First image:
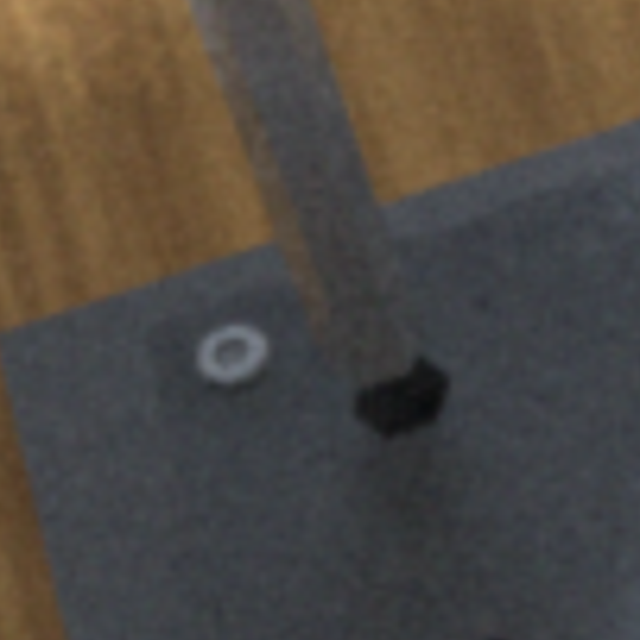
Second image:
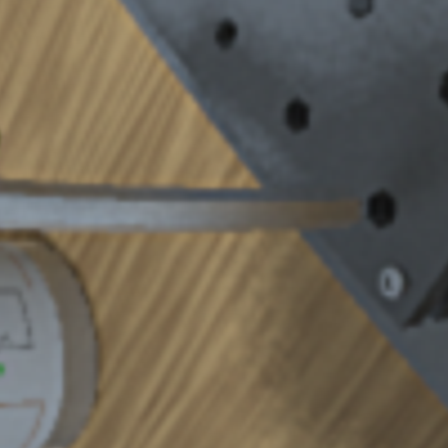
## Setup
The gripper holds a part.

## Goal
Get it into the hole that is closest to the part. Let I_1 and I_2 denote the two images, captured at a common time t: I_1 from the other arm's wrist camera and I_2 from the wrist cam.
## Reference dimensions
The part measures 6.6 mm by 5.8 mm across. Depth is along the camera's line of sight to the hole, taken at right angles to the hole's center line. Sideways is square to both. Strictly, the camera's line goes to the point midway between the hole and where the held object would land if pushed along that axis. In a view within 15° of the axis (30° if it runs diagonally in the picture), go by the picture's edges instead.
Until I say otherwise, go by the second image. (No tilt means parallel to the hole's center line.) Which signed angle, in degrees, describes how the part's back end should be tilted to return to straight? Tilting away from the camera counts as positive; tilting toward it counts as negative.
-8°

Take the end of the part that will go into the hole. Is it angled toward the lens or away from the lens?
Toward the lens

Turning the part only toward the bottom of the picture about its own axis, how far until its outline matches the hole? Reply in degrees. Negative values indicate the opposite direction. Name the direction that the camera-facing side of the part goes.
+2

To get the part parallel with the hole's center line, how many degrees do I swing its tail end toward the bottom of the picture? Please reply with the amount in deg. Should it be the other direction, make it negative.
+2

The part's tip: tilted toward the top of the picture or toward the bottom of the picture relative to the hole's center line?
down

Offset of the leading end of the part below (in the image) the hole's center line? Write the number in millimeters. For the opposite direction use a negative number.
-0.7
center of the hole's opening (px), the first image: (401, 395)
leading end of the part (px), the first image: (375, 352)
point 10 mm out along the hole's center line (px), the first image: (354, 322)
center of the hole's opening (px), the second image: (381, 209)
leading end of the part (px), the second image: (351, 207)
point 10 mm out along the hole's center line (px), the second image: (335, 212)
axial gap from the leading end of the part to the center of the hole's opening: 6.9 mm
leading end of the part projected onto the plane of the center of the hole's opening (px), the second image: (382, 204)
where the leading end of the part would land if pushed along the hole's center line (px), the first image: (407, 402)
